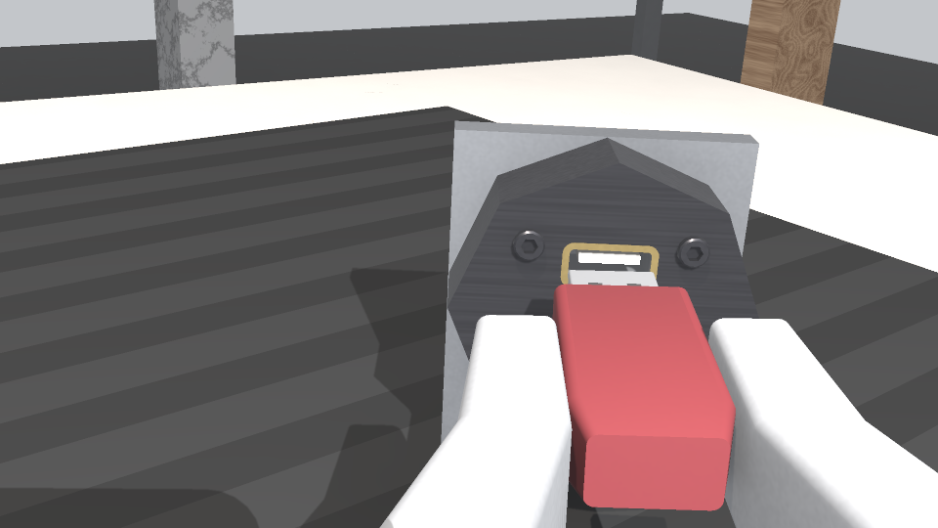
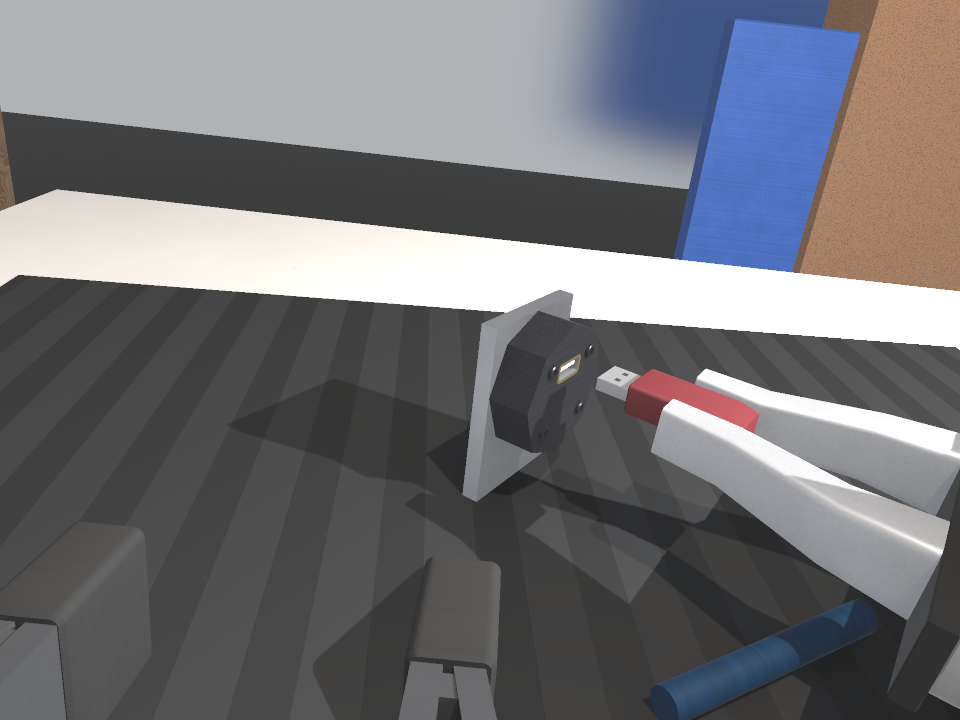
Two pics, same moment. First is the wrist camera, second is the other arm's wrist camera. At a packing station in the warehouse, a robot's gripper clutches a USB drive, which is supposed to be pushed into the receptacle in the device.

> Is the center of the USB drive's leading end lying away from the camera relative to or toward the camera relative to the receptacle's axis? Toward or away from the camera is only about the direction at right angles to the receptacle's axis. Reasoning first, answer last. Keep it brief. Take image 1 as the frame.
Image 1: leading end at x=610, y=285, receptacle at x=609, y=266
Image 2: leading end at x=604, y=377, receptacle at x=569, y=368
Let g be the gap along the axis, d the offset away from image 1's camera, and s the offset to the right in image 1
s ≈ -0.8 mm
In image 1 it looks 2.5 mm out along the axis: 0.39 g + 0.92 d + 0.01 s = 2.5
In image 2 it looks 11.8 mm out along the axis: 0.92 g + 0.29 d + 0.25 s = 11.8
Solving: g = 14.1 mm, d = -3.2 mm
Answer: Toward
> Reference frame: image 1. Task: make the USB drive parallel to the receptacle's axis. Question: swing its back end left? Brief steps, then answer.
Leading end at x=610, y=285
30 mm back along its center line: x=634, y=385
If it were straight, that would be at x=643, y=385
The difference has a component of 8.0 px left
At about 8.76 px/mm, that's 8.0 / 8.76 = 0.9 mm
Its back end leans asin(0.9 / 30) = 2° that way, so its leading end points right
Answer: No
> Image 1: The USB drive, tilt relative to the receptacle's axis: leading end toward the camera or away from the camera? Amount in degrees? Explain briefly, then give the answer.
If it were straight, the USB drive would be seen about 24° from end-on
It's seen about 23° from end-on
Its back end leans 24 - 23 = 1° toward the camera, so its leading end points away from the camera
Answer: Away, 1°
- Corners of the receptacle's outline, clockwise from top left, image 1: x=570, y=249, x=652, y=252, x=648, y=284, x=567, y=280
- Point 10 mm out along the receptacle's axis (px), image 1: x=618, y=292
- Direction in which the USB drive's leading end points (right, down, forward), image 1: [0.03, -0.37, 0.93]
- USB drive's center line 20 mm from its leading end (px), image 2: x=660, y=399
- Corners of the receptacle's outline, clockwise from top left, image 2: x=561, y=367, x=579, y=356, x=577, y=370, x=558, y=381
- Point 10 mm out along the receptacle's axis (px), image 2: x=595, y=378
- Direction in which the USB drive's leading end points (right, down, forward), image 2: [-0.79, -0.33, 0.52]
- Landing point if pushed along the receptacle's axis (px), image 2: x=567, y=363
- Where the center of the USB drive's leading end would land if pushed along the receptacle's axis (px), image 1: x=598, y=249
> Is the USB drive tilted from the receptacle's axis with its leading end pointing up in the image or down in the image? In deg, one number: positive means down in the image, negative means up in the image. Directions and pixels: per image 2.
-1
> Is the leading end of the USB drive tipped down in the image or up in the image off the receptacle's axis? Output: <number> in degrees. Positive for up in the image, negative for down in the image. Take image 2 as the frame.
1
